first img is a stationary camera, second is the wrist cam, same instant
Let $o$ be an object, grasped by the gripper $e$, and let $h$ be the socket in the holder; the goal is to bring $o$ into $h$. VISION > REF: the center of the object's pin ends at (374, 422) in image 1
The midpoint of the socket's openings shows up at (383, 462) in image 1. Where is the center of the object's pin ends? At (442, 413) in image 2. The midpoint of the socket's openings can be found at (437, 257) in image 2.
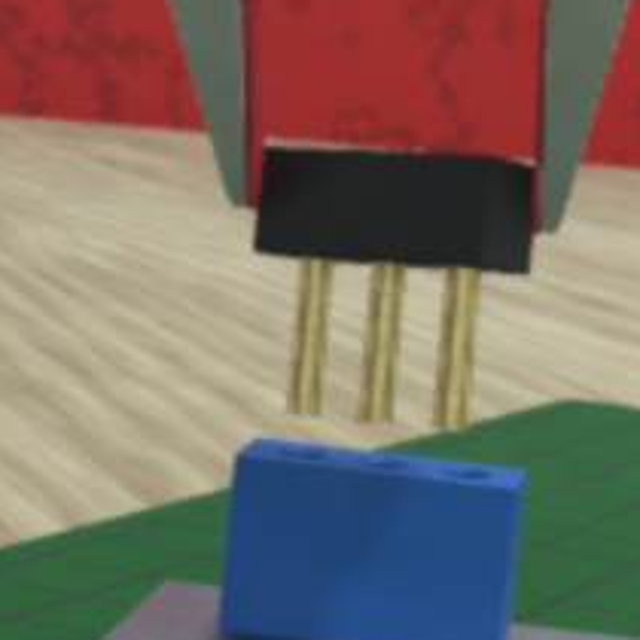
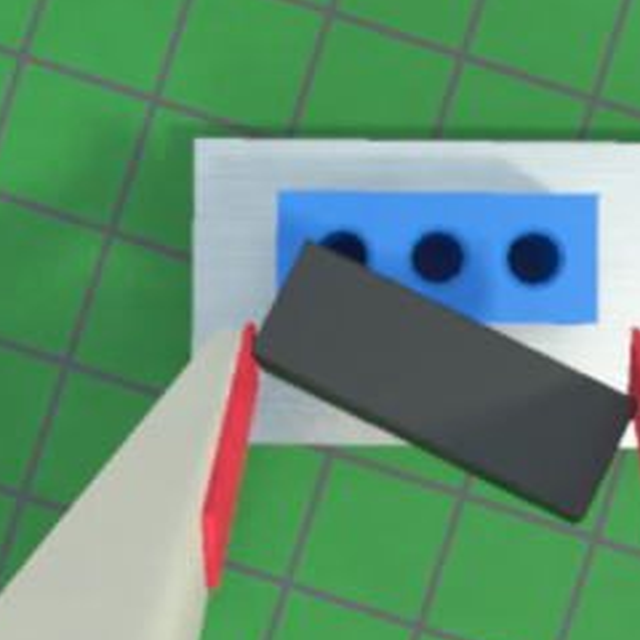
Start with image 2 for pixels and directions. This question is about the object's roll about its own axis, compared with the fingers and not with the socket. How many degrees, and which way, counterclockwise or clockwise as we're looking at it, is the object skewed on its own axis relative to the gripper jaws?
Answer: 25.8 degrees clockwise
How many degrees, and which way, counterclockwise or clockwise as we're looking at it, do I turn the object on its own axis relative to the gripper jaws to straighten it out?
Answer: 25.8 degrees counterclockwise
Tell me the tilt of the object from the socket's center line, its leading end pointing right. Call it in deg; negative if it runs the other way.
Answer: +1.6
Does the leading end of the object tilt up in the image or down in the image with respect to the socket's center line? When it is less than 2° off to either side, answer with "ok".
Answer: down
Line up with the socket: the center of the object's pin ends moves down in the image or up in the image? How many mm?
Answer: up, 19.2 mm
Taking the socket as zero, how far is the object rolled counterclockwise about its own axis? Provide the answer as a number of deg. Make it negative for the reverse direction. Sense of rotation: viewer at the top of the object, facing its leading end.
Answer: -25.8
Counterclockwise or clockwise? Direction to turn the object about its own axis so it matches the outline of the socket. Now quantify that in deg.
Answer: counterclockwise, 25.8°
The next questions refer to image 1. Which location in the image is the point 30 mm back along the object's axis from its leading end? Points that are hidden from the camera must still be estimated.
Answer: (395, 204)
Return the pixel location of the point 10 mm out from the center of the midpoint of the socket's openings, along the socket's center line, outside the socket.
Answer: (390, 394)
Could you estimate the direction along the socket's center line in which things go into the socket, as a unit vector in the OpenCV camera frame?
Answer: [-0.11, 0.99, 0.08]
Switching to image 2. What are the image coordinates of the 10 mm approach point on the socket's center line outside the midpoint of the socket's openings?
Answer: (439, 253)
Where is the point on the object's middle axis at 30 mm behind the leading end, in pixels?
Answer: (443, 384)
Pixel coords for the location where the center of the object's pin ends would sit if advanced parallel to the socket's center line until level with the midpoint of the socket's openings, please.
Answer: (440, 410)
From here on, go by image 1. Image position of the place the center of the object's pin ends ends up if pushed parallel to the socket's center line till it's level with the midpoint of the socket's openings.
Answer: (367, 486)
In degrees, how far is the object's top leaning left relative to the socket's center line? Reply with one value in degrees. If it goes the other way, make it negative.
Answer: +0.6
